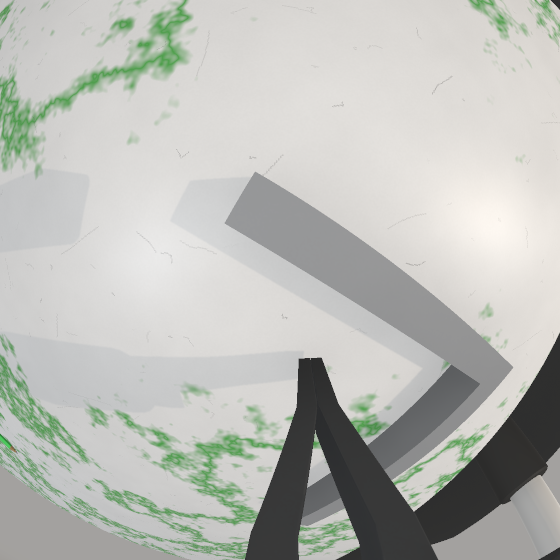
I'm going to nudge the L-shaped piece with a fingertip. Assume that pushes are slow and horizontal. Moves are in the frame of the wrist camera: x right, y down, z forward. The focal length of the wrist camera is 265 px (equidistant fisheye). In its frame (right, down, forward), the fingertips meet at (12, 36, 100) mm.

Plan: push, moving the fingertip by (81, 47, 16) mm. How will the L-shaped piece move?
It slides along with almost no turn.

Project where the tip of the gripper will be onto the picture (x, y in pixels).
(441, 426)

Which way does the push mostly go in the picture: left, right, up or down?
right

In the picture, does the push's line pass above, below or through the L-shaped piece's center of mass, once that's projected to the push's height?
Through it

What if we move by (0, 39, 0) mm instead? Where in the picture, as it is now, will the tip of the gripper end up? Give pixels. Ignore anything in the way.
(306, 451)

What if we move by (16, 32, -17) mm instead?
(353, 459)

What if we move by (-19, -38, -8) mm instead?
(258, 275)
